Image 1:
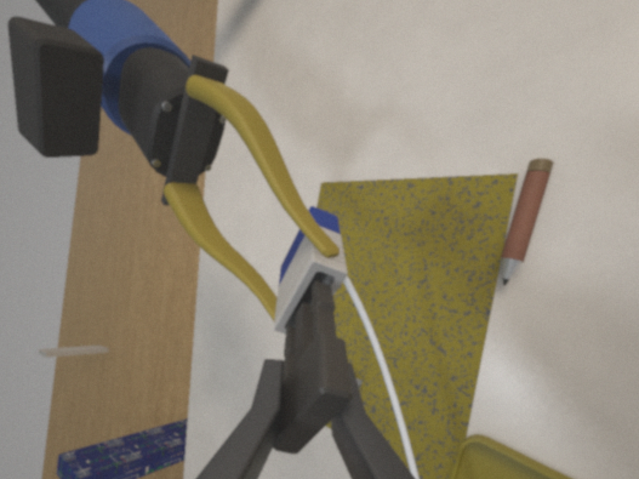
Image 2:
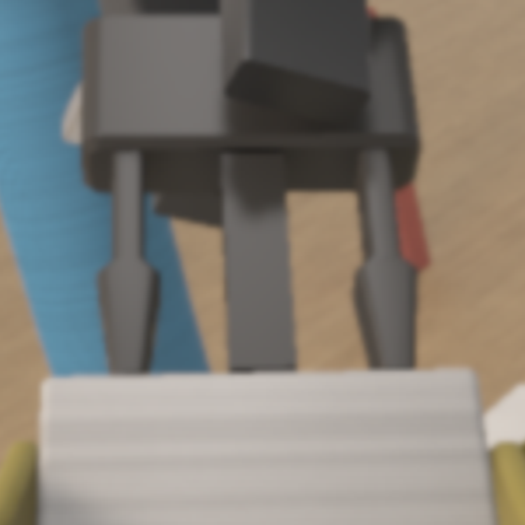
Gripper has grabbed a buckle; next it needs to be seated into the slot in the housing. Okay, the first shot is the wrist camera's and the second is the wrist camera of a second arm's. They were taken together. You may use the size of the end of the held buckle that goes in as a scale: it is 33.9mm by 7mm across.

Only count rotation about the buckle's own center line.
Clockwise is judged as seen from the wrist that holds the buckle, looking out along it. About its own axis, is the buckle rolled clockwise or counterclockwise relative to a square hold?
Clockwise
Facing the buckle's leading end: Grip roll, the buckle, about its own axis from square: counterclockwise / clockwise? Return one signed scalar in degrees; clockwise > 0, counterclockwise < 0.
-21
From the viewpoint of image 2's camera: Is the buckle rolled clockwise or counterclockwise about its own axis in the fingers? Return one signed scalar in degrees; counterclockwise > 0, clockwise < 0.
+21
